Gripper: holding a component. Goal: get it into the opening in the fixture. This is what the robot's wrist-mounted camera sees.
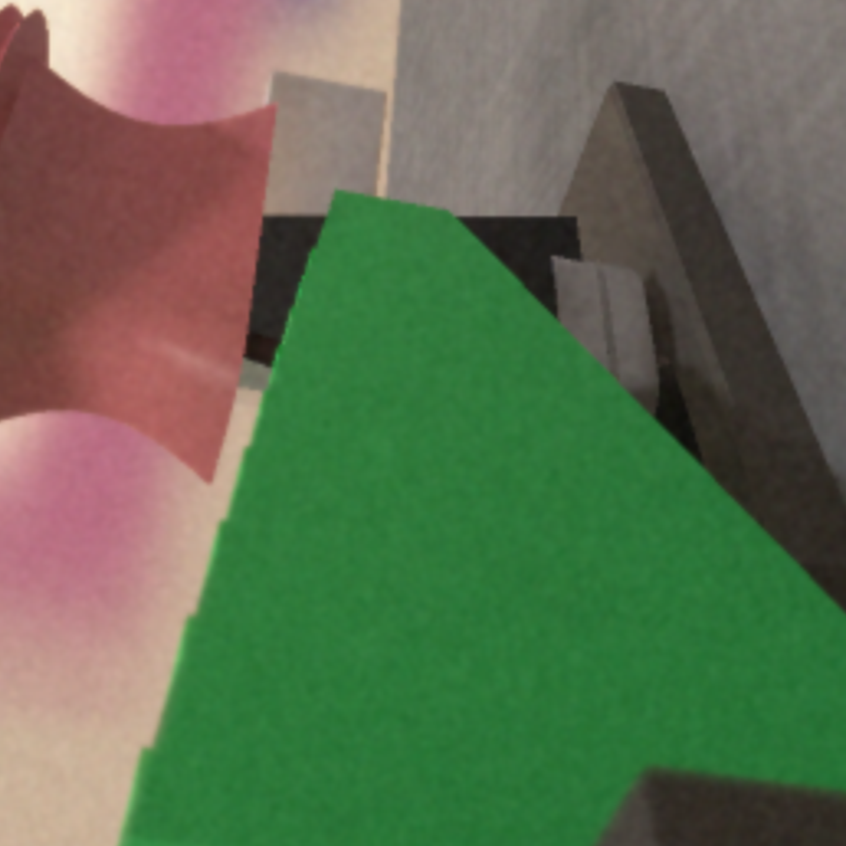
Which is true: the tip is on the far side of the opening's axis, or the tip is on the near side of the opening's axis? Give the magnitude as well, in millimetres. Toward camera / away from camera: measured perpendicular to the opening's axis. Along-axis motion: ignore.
Far side, 3.8 mm
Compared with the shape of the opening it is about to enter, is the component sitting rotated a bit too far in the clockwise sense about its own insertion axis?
Yes
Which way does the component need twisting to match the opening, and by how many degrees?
Counterclockwise, 12°
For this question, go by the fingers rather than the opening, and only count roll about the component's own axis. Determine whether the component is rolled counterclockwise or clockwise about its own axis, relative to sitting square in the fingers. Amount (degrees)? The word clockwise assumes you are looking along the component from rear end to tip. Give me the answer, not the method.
Clockwise, 12°
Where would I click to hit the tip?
(634, 349)
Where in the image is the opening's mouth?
(666, 454)
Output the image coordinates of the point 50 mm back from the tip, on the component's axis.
(104, 258)
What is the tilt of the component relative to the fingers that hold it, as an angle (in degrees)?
90°
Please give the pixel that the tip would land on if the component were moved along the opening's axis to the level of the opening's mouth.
(659, 354)
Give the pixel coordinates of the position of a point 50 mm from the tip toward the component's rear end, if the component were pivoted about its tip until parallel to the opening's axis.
(104, 257)
